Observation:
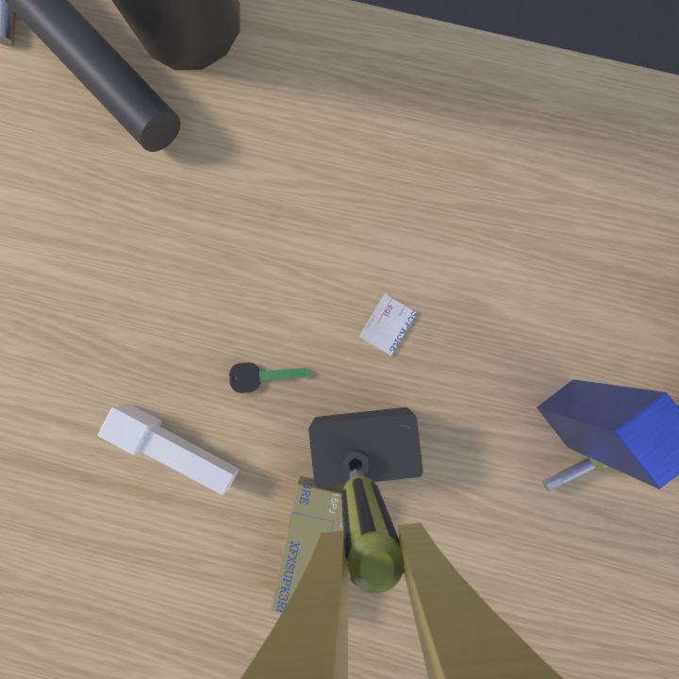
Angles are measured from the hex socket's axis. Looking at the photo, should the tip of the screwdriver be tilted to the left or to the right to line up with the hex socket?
To the right.

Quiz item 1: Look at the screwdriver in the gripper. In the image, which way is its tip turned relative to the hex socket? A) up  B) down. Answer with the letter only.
B

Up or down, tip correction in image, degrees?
Up 4.3°

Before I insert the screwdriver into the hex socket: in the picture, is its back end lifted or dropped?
Lifted

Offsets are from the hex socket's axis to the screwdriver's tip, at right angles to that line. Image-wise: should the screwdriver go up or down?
Down

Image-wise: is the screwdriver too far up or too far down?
Too far up
